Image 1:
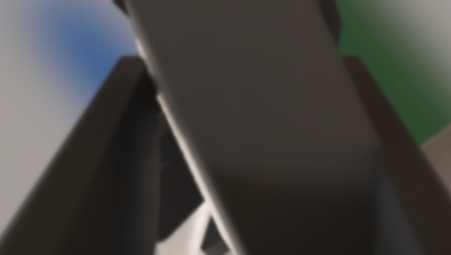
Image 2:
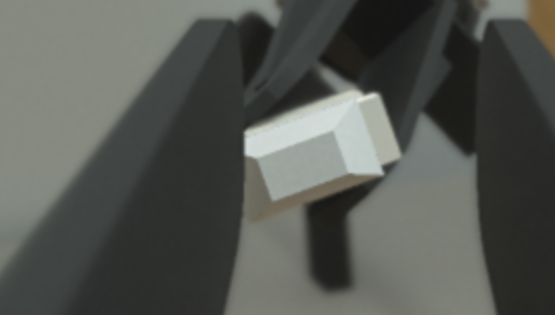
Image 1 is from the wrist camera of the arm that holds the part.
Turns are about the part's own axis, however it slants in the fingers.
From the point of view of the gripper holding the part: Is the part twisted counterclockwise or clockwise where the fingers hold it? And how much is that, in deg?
Counterclockwise, 24.8°
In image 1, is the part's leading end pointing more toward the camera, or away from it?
Away
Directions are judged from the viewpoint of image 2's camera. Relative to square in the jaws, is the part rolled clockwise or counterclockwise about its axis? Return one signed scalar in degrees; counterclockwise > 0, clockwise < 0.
-24.8
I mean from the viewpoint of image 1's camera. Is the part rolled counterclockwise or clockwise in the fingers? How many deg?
Counterclockwise, 24.8°
